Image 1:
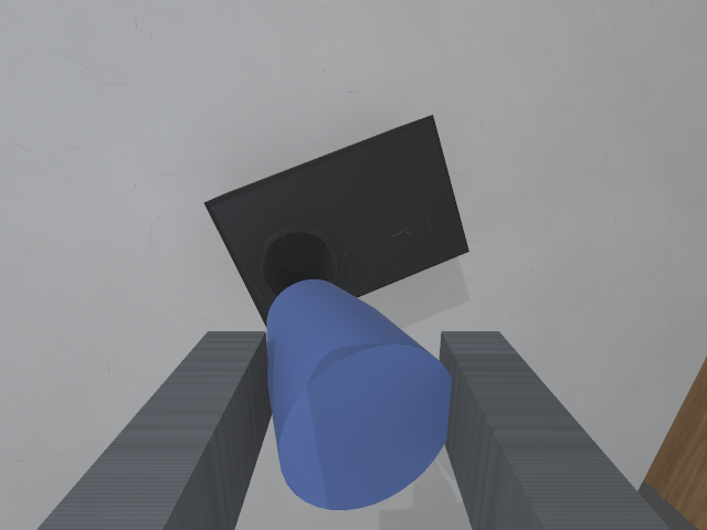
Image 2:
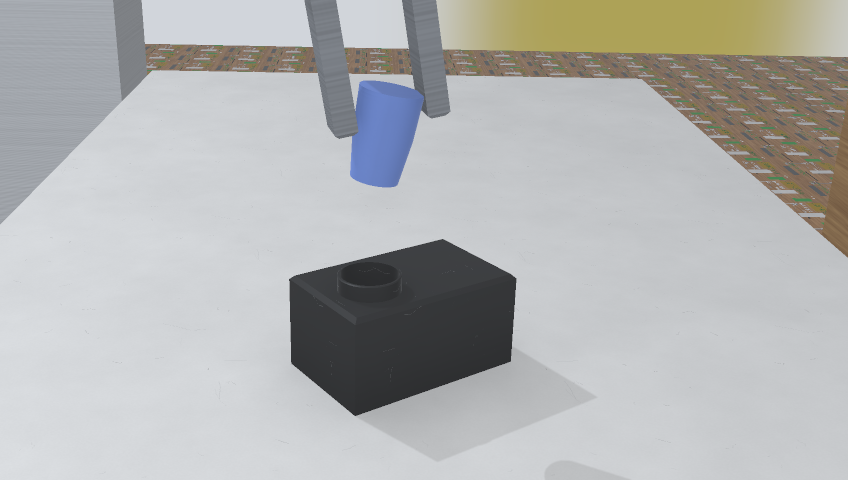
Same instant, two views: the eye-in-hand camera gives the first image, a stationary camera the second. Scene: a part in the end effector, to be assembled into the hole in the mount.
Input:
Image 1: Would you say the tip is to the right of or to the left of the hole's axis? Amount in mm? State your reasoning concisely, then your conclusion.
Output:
Tip at x=310, y=319, hole at x=299, y=268
Gap along the axis ≈ 41.7 mm
Pushed straight in, it lands at x=303, y=269
Its miss has a component of 4.0 px to the right
Scale that way ≈ 2.96 px/mm
Offset = 4.0 / 2.96 = 1.4 mm
Answer: 1.4 mm right
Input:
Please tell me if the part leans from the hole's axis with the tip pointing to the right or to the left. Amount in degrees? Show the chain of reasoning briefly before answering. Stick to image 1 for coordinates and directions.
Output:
Tip at x=310, y=319
30 mm back along its center line: x=356, y=399
If it were straight, that would be at x=321, y=403
The difference has a component of 35.8 px to the right
At about 6.59 px/mm, that's 35.8 / 6.59 = 5.4 mm
Its tail end leans asin(5.4 / 30) = 10° that way, so its tip points to the left
Answer: 10 degrees left
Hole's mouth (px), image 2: x=369, y=273
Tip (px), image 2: x=374, y=179
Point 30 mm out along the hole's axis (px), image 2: x=370, y=206
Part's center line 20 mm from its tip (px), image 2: x=383, y=131
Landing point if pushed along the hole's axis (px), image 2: x=373, y=273
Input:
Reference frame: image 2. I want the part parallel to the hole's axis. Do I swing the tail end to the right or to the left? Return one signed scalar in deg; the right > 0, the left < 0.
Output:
-10
